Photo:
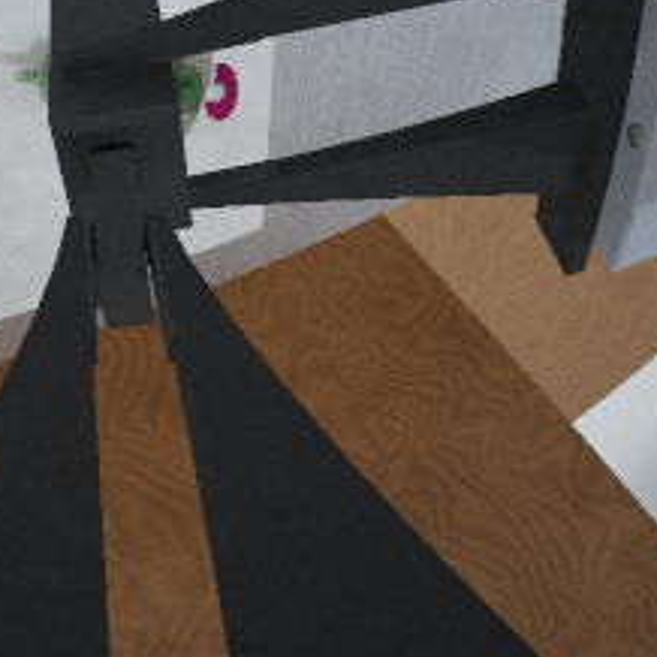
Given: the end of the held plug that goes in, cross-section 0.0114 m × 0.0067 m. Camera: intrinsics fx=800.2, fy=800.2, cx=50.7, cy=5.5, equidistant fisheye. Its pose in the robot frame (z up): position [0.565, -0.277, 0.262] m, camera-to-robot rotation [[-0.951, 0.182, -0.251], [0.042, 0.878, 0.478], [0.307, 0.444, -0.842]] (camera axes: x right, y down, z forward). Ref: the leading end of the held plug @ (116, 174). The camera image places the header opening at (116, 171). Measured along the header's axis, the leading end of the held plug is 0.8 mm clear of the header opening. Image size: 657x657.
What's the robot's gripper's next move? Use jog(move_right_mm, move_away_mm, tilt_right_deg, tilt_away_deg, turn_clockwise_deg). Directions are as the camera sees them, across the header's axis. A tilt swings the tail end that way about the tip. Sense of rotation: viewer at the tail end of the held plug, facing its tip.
jog(0.0, 0.0, 0, 0, 0)
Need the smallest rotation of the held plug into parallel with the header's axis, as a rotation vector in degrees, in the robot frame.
[0, 0, 0]
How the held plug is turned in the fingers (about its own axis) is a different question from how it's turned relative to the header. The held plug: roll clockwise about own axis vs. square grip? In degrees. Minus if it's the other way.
-10
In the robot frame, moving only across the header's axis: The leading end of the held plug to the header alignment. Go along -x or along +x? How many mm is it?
0 mm
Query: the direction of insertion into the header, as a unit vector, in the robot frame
[-0.32, -0.03, -0.95]
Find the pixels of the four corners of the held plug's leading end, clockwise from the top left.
(91, 151), (132, 146), (140, 195), (101, 201)
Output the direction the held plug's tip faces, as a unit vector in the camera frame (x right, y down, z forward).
[0.01, -0.50, 0.86]
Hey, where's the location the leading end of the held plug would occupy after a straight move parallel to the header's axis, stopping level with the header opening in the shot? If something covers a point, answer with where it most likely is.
(116, 171)
